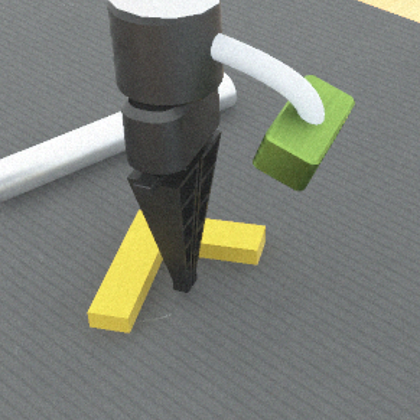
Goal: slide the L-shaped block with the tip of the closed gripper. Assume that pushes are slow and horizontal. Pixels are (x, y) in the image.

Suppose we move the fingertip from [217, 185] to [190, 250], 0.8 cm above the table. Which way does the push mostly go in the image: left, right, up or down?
down

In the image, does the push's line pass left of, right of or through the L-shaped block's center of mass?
Right of it

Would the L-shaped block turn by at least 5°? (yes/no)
yes
